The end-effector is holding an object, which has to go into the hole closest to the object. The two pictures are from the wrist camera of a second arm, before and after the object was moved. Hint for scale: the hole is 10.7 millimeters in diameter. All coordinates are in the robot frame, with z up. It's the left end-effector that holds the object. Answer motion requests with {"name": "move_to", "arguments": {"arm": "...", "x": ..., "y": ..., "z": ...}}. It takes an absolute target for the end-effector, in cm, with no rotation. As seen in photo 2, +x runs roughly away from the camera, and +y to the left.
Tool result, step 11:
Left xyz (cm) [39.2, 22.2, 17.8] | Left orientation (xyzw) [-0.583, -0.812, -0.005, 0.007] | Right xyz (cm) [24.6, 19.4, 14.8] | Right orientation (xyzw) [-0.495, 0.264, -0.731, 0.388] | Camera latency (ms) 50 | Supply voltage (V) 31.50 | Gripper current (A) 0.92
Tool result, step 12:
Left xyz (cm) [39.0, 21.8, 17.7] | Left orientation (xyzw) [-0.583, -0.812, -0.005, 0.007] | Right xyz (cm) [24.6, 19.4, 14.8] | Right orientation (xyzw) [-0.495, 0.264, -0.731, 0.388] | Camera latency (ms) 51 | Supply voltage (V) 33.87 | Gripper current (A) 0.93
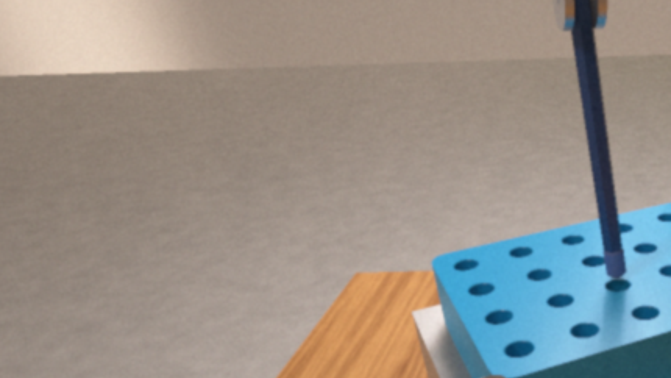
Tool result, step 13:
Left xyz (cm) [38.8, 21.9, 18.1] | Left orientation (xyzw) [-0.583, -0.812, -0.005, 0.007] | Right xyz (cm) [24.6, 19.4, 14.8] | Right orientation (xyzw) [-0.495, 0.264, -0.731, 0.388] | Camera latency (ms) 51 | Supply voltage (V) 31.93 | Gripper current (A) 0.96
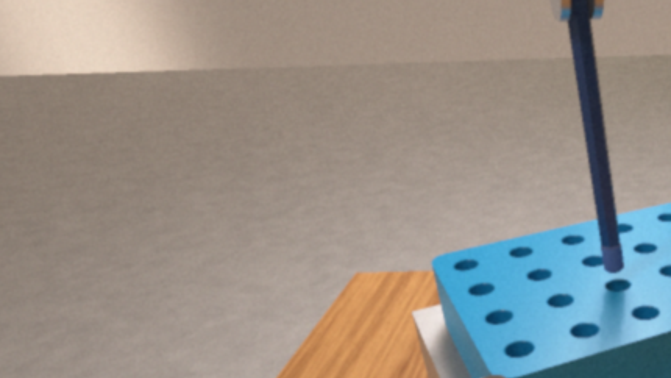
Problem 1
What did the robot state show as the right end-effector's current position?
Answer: [24.6, 19.4, 14.8]
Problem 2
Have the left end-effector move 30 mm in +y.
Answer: {"name": "move_to", "arguments": {"arm": "left", "x": 38.8, "y": 24.9, "z": 18.1}}
